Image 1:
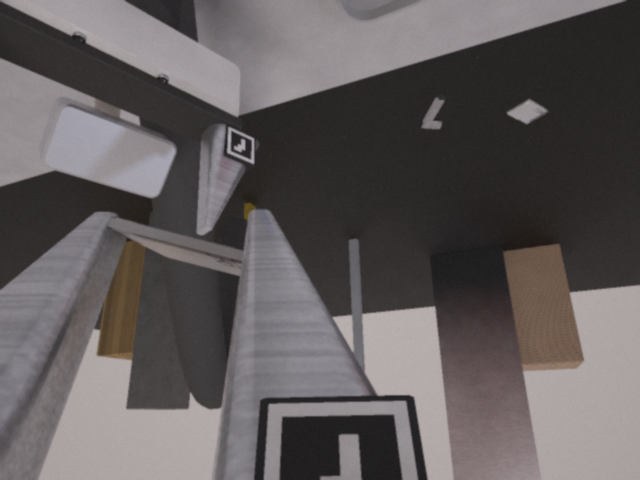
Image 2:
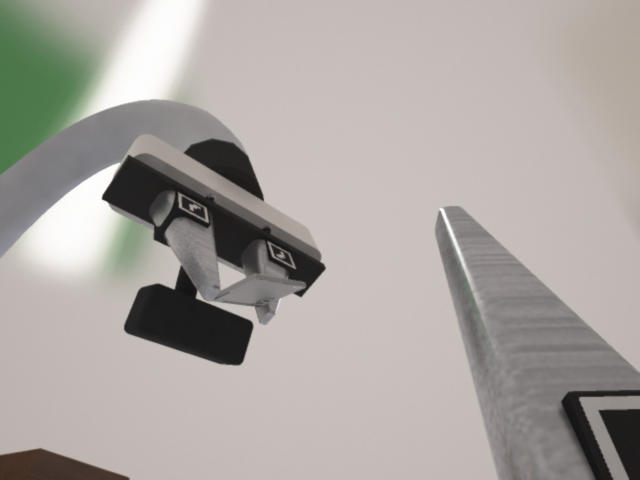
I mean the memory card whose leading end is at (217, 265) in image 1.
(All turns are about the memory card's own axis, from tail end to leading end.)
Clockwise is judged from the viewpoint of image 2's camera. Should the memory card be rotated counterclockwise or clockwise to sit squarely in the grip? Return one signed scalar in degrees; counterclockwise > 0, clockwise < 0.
-15
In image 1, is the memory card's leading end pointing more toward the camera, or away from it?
Away
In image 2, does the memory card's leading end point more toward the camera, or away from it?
Toward
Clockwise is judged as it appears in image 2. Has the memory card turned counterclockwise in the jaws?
Yes
